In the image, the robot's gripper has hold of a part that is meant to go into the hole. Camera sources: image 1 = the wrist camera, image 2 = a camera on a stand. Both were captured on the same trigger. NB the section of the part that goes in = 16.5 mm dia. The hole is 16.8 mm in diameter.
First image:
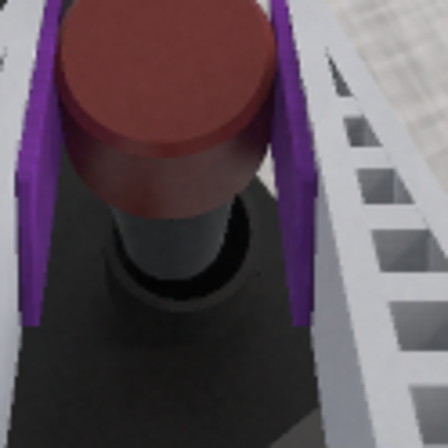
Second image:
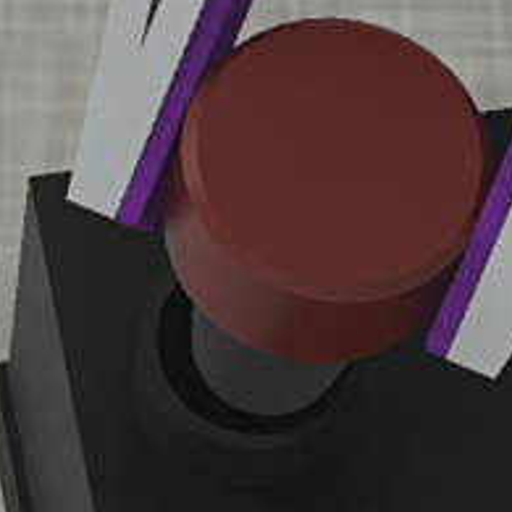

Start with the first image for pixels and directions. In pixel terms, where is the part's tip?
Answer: (173, 227)

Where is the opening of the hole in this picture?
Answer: (181, 228)

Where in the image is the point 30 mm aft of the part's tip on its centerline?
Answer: (166, 92)

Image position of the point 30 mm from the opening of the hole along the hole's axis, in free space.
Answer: (183, 93)

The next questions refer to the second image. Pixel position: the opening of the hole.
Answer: (254, 341)

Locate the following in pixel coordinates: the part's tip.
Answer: (266, 345)

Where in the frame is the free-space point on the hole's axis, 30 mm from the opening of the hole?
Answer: (298, 192)

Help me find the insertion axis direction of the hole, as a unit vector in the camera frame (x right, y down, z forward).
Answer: [-0.03, 0.36, 0.93]

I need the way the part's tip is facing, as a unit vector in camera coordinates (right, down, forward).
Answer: [-0.06, 0.35, 0.94]

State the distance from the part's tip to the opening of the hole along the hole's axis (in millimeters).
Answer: 0 mm

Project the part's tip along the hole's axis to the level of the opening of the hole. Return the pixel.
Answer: (265, 347)

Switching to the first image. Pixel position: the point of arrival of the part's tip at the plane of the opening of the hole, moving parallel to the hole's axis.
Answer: (173, 228)

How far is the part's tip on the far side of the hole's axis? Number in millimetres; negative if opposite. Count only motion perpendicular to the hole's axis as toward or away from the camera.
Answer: 0

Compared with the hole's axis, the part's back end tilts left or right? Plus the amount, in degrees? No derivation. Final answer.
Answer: left, 2°

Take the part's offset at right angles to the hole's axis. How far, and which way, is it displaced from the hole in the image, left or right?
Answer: 1 mm left

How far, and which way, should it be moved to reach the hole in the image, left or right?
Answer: 1 mm right

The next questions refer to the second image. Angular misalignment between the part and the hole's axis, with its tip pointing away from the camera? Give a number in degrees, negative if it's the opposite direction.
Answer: 0
